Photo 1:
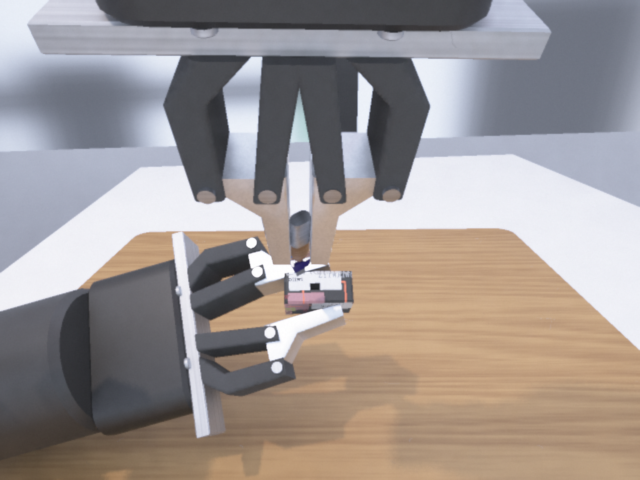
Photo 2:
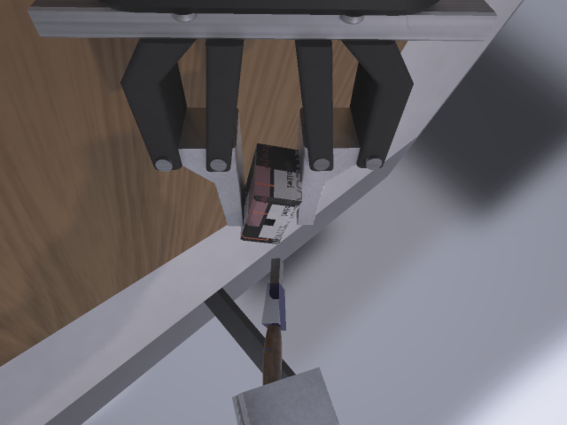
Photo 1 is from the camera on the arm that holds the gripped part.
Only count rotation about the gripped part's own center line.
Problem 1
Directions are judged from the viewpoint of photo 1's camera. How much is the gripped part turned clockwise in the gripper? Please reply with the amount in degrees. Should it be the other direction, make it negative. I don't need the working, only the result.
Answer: -28.4
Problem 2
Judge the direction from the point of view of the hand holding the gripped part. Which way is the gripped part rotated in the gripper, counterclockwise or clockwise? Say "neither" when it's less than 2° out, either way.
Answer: counterclockwise
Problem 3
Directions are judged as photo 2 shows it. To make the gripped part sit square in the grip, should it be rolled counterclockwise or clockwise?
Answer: clockwise
